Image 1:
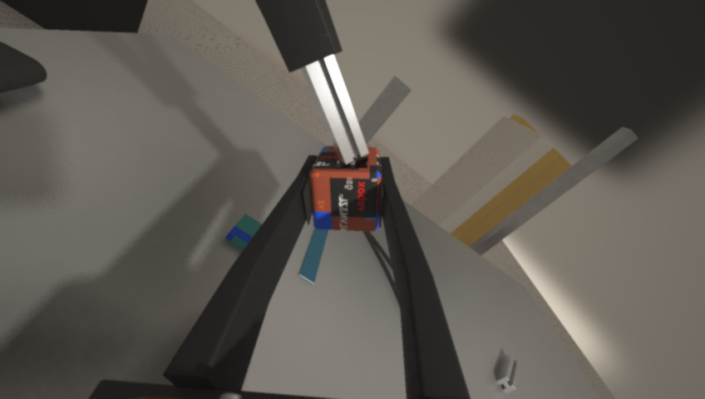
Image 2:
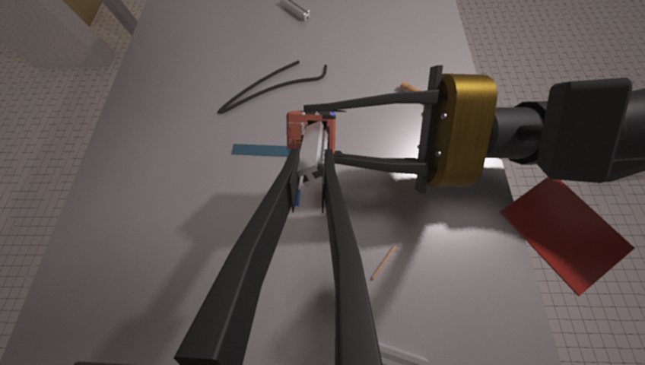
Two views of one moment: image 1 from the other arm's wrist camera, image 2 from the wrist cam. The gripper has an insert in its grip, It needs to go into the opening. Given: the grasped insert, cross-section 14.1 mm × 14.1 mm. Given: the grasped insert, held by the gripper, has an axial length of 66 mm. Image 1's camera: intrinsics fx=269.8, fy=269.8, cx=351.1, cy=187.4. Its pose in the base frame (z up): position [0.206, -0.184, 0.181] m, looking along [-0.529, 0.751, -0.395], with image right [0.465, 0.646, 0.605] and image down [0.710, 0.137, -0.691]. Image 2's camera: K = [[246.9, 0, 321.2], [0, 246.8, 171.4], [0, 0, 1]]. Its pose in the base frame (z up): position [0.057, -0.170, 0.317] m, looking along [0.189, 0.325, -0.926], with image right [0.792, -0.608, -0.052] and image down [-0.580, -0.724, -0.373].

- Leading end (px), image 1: [353, 156]
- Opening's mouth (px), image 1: [352, 161]
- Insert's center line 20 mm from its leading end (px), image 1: [340, 122]
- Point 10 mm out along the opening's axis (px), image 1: [352, 144]
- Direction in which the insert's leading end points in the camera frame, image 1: [0.35, 0.84, 0.42]
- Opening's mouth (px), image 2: [317, 130]
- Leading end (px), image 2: [316, 130]
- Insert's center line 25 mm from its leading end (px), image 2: [314, 144]
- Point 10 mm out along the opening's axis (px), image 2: [316, 131]
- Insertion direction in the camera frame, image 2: [0.04, -0.27, 0.96]
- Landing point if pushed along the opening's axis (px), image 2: [317, 130]
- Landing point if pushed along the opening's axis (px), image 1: [353, 161]
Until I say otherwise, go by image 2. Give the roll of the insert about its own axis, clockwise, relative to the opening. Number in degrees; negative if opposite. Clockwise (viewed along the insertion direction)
-24.7
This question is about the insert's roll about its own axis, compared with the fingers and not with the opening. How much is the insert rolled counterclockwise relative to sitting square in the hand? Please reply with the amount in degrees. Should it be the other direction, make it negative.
24.7
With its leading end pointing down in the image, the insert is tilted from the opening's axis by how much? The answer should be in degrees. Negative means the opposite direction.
-20.3
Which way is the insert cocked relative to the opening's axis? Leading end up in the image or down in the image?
Up
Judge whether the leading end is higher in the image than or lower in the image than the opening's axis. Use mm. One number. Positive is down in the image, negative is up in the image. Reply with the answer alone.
-0.5
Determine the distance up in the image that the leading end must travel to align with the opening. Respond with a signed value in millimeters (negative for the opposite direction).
-0.5
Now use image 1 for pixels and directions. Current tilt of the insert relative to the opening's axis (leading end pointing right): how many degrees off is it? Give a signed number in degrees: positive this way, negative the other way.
20.2
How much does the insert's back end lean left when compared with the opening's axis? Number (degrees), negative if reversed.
20.2
